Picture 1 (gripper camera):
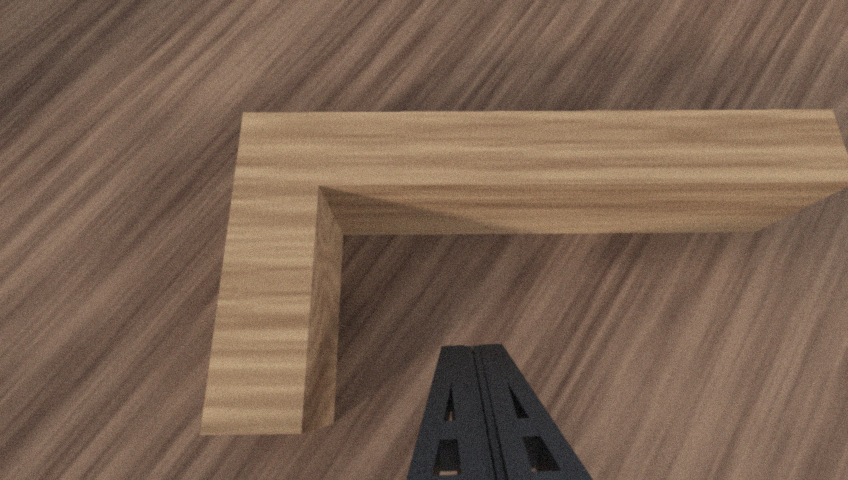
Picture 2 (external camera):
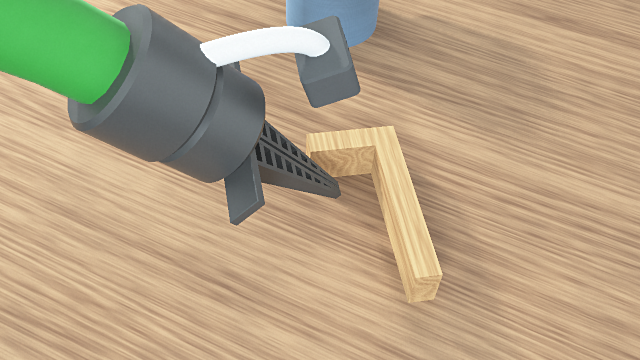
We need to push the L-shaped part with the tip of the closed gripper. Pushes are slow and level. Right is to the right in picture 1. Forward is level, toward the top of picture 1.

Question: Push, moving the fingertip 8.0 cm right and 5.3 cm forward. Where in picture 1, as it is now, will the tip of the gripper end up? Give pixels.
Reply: [801, 124]

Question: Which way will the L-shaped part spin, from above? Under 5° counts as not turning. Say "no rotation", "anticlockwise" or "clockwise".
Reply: anticlockwise
